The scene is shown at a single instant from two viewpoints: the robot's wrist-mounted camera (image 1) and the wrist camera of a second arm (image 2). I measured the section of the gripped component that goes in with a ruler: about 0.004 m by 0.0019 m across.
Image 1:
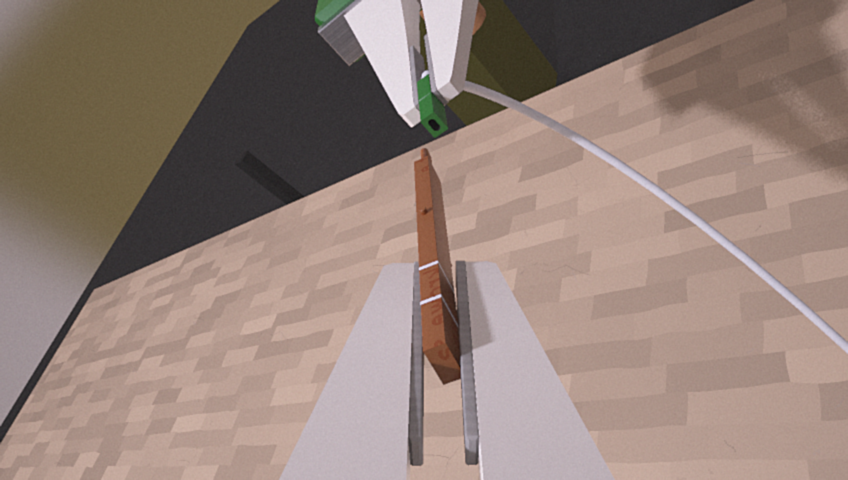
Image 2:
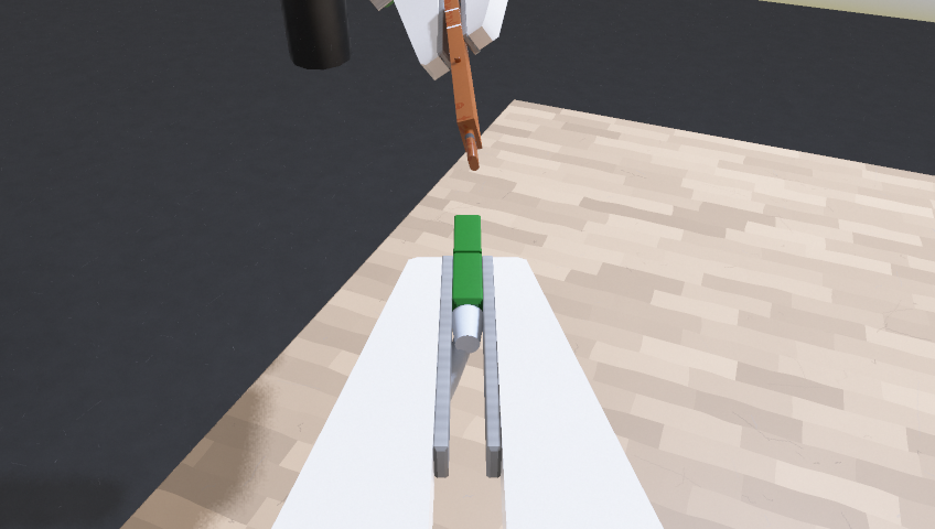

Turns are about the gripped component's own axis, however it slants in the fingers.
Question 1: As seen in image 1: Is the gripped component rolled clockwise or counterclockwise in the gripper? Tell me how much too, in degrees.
22° counterclockwise

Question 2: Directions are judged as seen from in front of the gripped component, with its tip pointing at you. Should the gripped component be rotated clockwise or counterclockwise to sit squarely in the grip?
counterclockwise

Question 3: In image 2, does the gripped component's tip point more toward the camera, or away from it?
toward

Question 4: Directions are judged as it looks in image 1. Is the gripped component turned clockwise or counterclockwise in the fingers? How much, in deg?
22° counterclockwise
